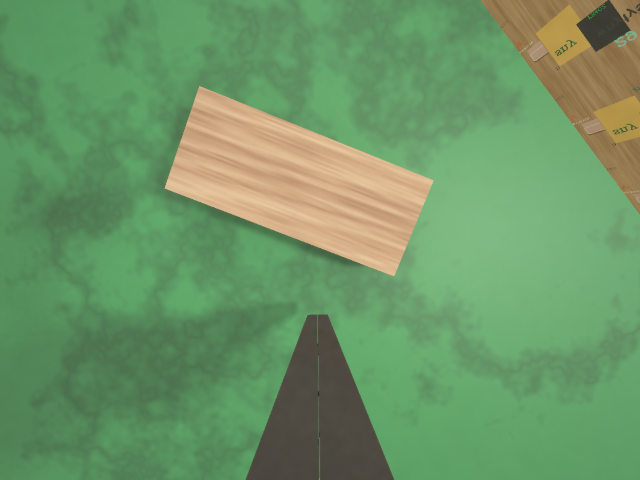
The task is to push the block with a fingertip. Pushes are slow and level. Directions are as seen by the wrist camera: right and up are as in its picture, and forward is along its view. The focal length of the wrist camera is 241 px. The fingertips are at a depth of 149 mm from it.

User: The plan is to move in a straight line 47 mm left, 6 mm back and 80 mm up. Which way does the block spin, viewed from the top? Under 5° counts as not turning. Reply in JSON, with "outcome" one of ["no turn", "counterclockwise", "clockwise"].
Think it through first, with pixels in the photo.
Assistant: The push goes from [317, 319] to [238, 187].
In the photo, it goes mostly up.
The center of mass is at [301, 188].
The push's line passes left of the center of mass.
Pushing up, left of the center of mass, turns it clockwise.
Answer: {"outcome": "clockwise"}

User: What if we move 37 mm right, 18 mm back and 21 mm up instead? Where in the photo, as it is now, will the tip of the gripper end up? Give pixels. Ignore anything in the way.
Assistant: [386, 290]

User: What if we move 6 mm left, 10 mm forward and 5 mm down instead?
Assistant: [308, 321]

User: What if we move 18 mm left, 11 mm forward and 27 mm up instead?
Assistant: [290, 272]

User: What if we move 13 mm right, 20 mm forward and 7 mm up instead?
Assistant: [336, 300]
